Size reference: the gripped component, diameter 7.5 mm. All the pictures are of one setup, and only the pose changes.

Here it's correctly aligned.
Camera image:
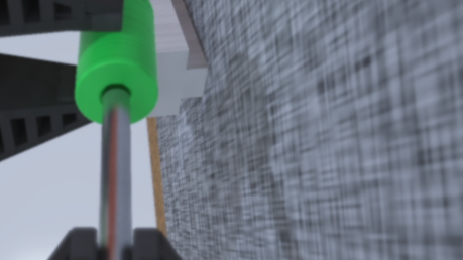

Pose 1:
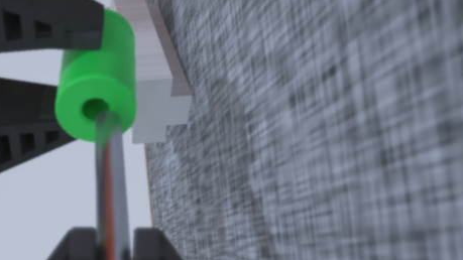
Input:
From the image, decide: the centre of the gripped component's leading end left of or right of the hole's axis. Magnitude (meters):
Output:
0.0035 m right

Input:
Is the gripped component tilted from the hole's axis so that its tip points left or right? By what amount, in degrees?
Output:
2° left

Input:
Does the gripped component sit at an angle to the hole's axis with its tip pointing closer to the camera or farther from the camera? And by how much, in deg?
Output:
4° farther

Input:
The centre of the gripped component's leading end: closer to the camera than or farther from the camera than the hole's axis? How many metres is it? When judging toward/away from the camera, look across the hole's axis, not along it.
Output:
0.0026 m farther

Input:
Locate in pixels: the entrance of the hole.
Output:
x=95, y=111

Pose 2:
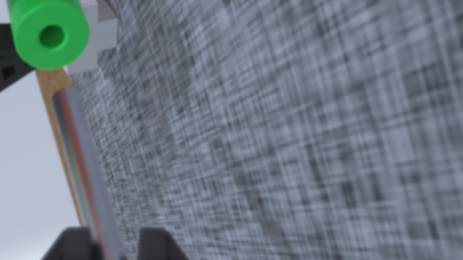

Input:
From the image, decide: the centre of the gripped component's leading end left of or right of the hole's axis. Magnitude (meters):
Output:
0.0010 m left

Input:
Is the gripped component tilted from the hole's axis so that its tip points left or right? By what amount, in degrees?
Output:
0°

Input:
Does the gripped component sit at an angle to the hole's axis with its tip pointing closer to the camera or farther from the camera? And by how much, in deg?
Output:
1° closer

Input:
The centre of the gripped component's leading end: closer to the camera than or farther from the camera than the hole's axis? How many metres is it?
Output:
0.0010 m closer

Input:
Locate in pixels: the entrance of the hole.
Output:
x=52, y=38

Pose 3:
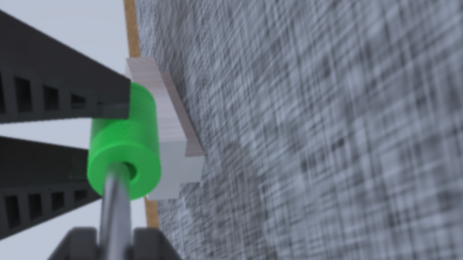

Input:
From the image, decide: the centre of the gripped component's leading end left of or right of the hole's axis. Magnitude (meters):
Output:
0.0023 m left

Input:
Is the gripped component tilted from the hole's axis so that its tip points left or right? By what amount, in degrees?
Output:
0°

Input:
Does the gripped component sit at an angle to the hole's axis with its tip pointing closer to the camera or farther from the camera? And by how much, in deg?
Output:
19° farther

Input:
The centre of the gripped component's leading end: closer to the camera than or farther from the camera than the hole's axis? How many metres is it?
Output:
0.0029 m closer

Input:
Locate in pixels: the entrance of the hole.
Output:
x=124, y=174

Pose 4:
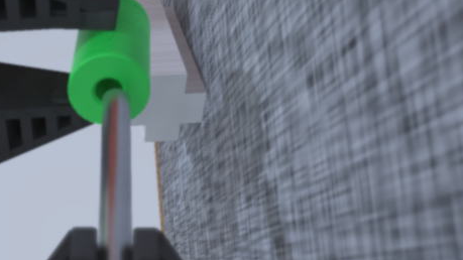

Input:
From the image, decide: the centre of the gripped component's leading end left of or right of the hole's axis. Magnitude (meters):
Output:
0.0022 m right

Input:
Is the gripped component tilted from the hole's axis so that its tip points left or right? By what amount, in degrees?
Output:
2° left

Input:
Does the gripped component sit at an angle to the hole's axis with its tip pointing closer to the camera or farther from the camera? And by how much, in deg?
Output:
7° closer

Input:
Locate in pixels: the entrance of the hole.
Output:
x=108, y=92

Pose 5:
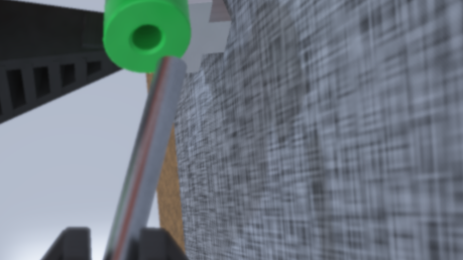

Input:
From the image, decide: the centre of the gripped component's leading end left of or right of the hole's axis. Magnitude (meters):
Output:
0.0057 m right

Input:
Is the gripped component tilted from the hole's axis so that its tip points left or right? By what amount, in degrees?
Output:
15° right

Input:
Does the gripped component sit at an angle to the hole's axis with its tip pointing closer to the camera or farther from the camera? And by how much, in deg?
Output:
13° closer

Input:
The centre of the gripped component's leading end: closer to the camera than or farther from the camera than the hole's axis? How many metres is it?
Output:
0.0007 m closer

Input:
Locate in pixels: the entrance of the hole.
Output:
x=147, y=39

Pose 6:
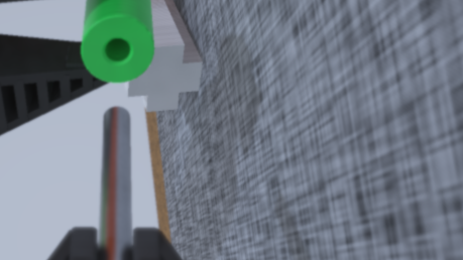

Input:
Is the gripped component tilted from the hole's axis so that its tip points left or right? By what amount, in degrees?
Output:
0°

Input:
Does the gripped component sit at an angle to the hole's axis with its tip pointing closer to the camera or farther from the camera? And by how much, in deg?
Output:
0°

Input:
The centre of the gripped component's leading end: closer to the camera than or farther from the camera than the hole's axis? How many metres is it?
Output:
0.0043 m farther

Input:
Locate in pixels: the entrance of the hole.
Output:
x=117, y=51
